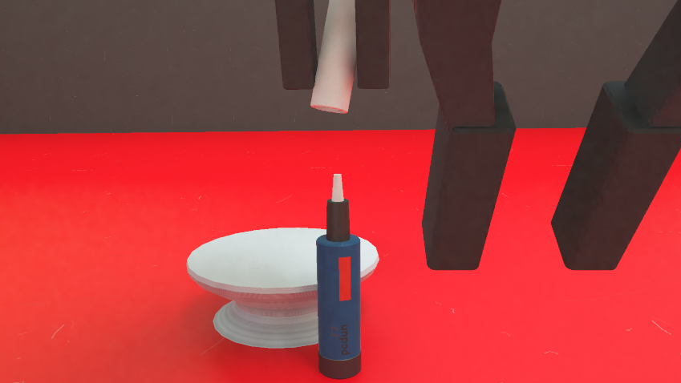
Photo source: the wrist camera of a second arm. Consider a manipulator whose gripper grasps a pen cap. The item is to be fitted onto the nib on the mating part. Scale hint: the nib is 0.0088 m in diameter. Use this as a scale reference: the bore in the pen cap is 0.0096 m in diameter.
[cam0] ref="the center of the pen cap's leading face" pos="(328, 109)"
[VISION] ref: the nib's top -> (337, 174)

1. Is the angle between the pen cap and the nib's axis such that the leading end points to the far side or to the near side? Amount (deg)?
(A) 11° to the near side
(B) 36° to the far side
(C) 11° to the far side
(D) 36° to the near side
A
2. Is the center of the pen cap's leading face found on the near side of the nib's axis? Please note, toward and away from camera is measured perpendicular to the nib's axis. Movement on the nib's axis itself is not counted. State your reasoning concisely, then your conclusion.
Leading end at (328, 109), nib at (337, 174)
Gap along the axis ≈ 24.3 mm
Pushed straight on, it lands at (330, 185)
Its miss has a component of 10.6 px to the near side
Scale that way ≈ 0.57 px/mm
Offset = 10.6 / 0.57 = 18.6 mm
So: Yes
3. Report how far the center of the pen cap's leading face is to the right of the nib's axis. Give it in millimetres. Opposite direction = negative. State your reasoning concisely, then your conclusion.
Leading end at (328, 109), nib at (337, 174)
Gap along the axis ≈ 24.3 mm
Pushed straight on, it lands at (330, 185)
Its miss has a component of 7.4 px left
Scale that way ≈ 2.94 px/mm
Offset = 7.4 / 2.94 = 2.5 mm
So: -2.5
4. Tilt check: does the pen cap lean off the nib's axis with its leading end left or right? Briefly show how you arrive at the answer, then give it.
Leading end at (328, 109)
30 mm back along its center line: (346, 14)
If it were straight, that would be at (327, 9)
The difference has a component of 19.1 px right
At about 3.25 px/mm, that's 19.1 / 3.25 = 5.9 mm
Its back end leans asin(5.9 / 30) = 11° that way, so its leading end points left
So: Left
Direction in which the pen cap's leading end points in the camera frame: [-0.18, 0.98, 0.04]
